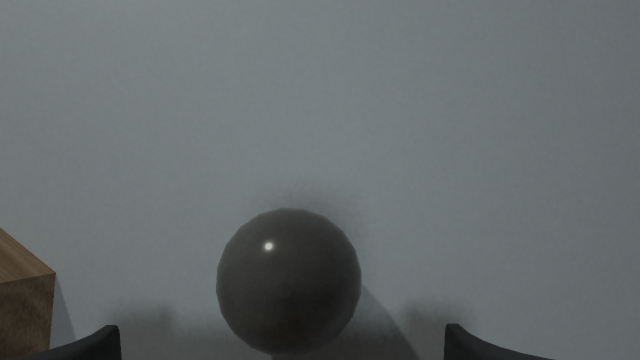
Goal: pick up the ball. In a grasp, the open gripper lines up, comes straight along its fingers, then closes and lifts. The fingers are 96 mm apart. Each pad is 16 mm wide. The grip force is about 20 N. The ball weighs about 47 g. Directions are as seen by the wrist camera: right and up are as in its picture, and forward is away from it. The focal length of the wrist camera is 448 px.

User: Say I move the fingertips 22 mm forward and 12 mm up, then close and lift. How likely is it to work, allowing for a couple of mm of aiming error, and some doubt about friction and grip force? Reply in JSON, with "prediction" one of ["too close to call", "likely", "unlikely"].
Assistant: {"prediction": "too close to call"}

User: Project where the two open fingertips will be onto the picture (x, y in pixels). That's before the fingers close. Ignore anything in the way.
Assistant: (148, 291) and (426, 290)
